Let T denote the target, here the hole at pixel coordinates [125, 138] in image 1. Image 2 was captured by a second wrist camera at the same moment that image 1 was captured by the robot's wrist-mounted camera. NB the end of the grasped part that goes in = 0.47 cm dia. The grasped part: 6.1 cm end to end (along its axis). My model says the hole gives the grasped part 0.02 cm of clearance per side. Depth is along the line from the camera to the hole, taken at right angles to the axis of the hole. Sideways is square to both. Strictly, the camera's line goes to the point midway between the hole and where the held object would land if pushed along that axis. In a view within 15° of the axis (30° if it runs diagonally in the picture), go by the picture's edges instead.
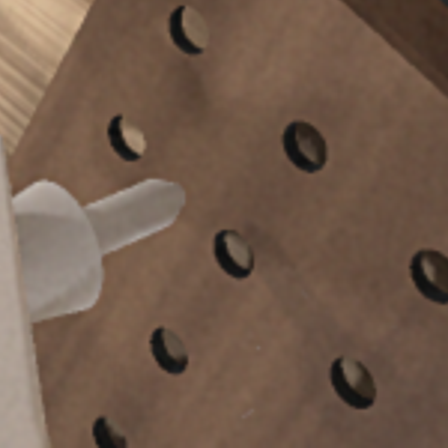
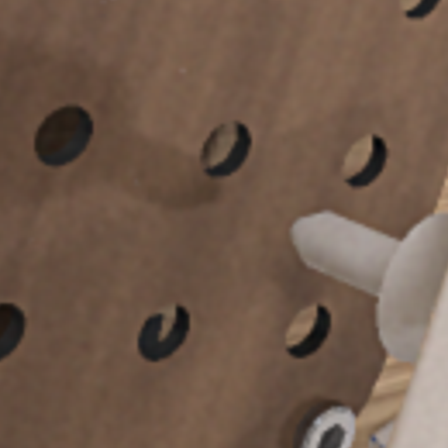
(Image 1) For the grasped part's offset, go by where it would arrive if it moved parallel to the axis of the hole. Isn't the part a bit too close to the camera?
Yes
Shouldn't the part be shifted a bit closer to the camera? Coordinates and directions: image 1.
No
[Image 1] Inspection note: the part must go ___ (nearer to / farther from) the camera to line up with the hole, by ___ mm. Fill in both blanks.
Farther from, 8.2 mm
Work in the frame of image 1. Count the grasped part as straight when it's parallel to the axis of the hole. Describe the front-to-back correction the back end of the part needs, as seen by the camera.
Leaning toward the camera
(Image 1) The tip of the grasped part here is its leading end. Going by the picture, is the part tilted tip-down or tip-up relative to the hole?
tip-down
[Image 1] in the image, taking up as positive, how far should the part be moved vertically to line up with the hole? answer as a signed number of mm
+7.2 mm
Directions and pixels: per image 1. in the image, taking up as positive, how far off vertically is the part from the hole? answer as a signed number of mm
-7.2 mm
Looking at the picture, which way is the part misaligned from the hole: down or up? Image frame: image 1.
Down
